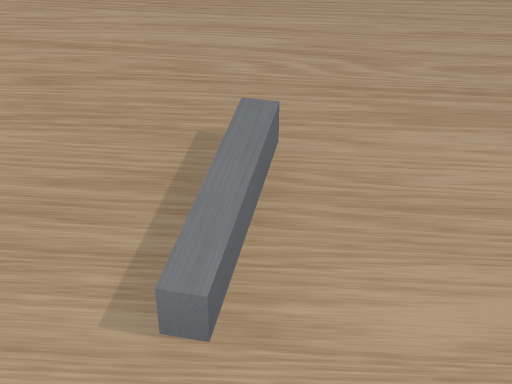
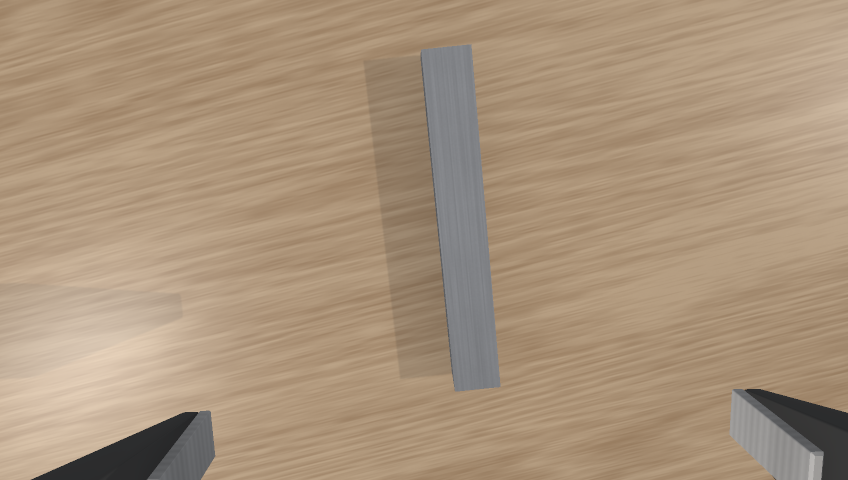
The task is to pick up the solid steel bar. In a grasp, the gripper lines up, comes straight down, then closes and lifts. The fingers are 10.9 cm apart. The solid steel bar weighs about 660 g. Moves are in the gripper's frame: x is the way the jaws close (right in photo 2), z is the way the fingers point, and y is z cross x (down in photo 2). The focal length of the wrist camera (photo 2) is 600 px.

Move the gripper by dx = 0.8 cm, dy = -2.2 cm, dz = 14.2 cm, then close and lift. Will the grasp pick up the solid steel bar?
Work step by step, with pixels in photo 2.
Open fingertips: (333, 226) and (581, 216)
Their height above the table: 2.8 cm
Way in: clear.
Between the pads: nothing. They close 0.3 cm short of it.
Answer: No.
